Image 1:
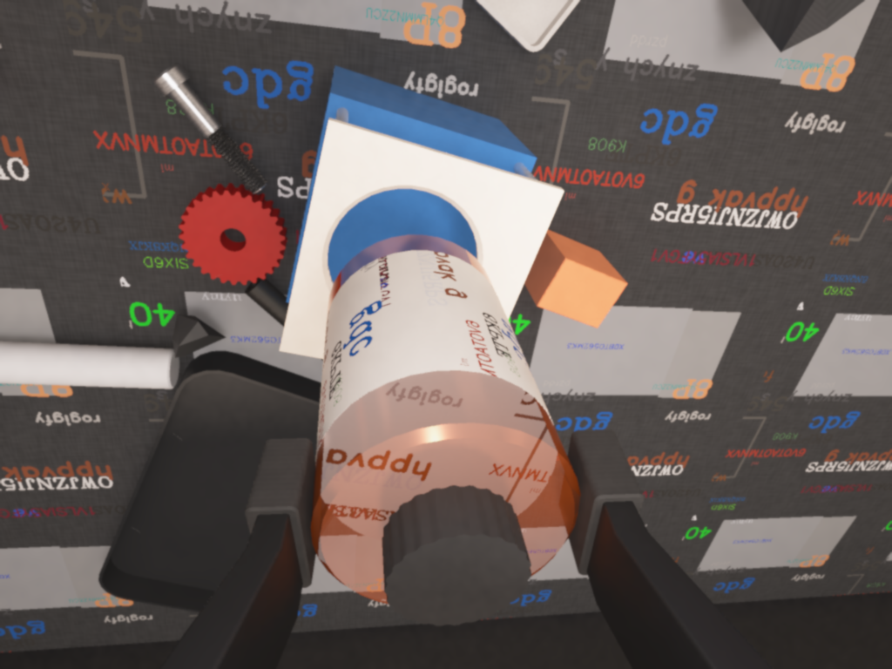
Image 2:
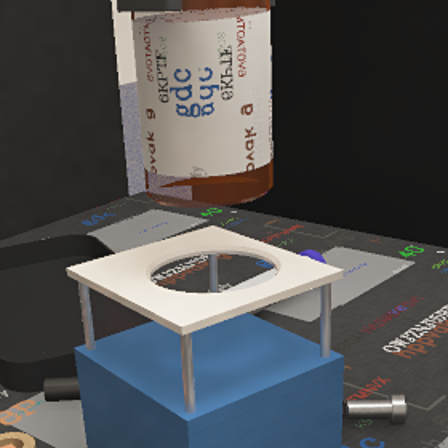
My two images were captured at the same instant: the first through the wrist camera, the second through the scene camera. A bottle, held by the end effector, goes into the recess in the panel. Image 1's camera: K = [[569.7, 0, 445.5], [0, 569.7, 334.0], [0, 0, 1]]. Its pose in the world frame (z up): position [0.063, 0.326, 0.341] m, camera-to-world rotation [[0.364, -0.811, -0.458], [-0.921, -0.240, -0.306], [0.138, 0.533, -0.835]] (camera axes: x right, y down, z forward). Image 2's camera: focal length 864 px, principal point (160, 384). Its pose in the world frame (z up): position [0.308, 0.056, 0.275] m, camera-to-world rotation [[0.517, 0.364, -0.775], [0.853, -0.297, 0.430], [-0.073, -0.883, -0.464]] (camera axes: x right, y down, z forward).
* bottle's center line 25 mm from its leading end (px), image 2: (206, 137)
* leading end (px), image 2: (209, 191)
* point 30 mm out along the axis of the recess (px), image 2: (210, 207)
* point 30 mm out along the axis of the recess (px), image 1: (410, 299)
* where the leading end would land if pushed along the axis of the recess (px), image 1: (404, 264)
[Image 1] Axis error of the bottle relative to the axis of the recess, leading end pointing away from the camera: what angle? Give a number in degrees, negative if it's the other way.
0
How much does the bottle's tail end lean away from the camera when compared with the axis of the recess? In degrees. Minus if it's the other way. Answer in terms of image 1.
0
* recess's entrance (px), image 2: (213, 267)
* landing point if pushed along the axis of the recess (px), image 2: (213, 267)
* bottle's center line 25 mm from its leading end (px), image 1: (419, 349)
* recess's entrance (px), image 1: (404, 264)
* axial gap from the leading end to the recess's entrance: 38.0 mm
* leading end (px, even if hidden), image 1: (412, 310)
